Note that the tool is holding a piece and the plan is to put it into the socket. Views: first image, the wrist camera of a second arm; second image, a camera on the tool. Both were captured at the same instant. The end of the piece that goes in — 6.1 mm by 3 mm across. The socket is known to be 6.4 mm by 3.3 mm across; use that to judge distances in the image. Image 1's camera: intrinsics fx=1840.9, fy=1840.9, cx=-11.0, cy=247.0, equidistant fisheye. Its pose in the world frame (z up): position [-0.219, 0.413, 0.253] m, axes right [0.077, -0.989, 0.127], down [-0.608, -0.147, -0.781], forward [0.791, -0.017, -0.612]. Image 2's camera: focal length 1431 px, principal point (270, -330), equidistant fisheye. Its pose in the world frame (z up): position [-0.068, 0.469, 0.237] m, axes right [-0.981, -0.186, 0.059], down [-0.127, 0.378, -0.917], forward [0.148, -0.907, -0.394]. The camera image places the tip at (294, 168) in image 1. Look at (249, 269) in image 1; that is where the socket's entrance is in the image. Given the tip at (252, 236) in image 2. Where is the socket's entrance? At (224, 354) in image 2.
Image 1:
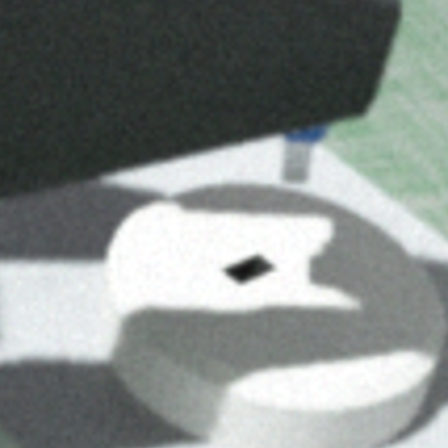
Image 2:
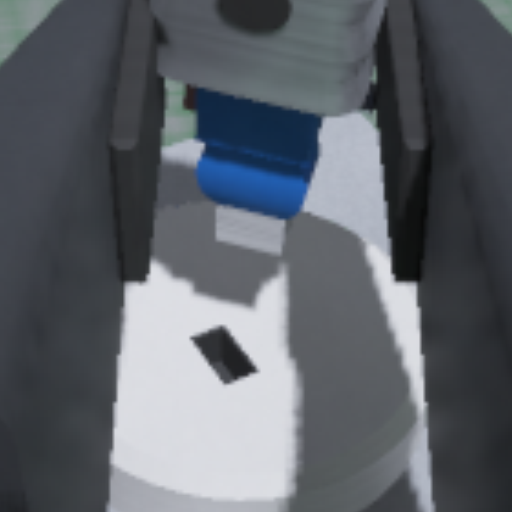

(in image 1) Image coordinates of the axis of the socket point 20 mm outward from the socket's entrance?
(287, 126)
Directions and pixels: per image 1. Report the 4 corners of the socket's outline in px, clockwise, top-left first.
(219, 269), (259, 252), (278, 268), (239, 286)
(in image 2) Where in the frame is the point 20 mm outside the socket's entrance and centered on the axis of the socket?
(232, 212)
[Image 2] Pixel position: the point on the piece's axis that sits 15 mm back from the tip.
(261, 125)
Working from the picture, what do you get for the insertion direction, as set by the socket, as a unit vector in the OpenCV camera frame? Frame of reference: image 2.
[-0.06, 0.92, 0.39]
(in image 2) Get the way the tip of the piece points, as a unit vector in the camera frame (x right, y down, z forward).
[-0.06, 0.87, 0.48]
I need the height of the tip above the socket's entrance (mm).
15.8
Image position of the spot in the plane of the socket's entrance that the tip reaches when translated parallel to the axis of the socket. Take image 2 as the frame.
(244, 345)
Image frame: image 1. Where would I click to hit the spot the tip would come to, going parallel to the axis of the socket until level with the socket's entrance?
(263, 279)
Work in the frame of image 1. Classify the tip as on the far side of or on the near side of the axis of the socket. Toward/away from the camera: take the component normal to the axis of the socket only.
near side
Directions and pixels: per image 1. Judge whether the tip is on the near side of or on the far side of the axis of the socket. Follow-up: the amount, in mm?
1.3 mm to the near side
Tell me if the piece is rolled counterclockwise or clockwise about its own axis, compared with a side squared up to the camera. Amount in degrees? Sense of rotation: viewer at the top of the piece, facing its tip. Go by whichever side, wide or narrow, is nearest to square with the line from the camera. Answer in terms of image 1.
Hard to tell from this view: somewhere between 15 deg clockwise and 16 deg counterclockwise. A closer look or another angle would help.
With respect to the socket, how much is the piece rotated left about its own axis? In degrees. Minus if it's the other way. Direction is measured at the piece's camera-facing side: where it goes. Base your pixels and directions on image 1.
-44
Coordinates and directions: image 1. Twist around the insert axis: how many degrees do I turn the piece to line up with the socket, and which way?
44°, clockwise
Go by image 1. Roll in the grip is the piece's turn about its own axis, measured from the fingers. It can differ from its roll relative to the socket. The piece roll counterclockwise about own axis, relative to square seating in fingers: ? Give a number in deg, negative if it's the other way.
-15
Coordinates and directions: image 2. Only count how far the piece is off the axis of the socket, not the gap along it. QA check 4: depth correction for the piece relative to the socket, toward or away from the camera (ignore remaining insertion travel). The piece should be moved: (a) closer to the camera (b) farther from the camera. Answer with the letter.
a
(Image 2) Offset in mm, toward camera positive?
-1.3 mm
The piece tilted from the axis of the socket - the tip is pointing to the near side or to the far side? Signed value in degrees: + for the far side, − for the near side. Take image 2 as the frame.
+6
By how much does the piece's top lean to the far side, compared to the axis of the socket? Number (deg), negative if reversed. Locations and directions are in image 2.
-6
